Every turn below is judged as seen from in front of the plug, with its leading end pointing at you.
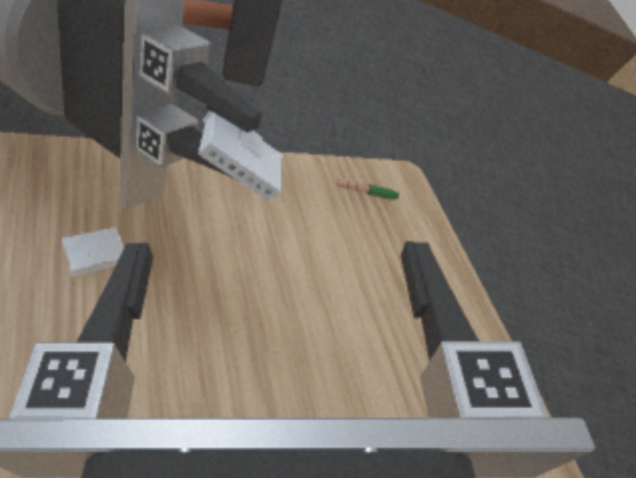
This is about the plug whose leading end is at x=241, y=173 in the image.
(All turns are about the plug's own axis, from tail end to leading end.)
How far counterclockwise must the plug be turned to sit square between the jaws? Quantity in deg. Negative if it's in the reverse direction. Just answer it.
26.4
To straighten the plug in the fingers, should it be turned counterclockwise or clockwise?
Counterclockwise
